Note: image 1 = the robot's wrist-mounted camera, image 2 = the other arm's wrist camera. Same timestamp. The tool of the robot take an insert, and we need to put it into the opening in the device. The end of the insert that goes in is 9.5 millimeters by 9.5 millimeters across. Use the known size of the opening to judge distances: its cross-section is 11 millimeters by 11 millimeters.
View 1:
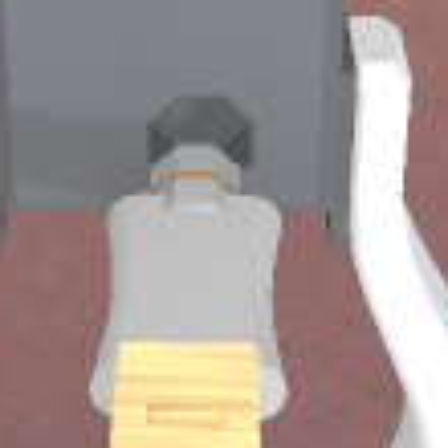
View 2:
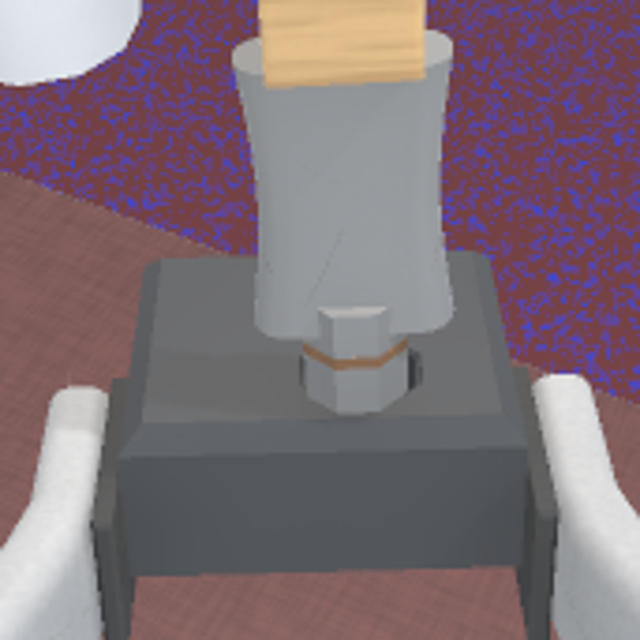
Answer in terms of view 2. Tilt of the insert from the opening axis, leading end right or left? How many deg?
right, 2 degrees

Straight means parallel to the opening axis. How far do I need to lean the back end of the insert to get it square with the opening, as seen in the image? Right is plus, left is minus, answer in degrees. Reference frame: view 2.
2°

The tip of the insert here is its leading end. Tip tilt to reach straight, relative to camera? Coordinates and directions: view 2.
3° toward the camera.

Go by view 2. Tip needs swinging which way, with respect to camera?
Toward the camera.

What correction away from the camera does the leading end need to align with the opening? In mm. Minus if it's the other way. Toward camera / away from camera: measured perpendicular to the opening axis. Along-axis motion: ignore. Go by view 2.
4

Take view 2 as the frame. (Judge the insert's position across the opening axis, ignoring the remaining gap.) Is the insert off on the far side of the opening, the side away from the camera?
No
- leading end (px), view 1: (195, 179)
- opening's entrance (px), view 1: (200, 143)
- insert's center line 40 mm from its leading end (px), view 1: (186, 431)
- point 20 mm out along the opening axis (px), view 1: (203, 245)
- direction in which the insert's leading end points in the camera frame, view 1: [0.03, -0.56, 0.83]
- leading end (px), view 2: (356, 382)
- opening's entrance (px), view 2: (360, 369)
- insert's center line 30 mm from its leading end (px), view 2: (344, 100)
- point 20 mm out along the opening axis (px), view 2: (359, 185)
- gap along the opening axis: 1 mm
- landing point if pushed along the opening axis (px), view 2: (357, 392)
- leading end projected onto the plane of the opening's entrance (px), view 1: (195, 173)

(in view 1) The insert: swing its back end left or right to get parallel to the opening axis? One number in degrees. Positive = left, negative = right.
-2

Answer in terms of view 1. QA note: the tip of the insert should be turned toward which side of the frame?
Left

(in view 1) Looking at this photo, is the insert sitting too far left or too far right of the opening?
It's sitting too far left.

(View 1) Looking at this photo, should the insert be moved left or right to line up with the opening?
It should be moved right.

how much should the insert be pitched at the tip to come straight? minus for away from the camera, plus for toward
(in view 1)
-3°
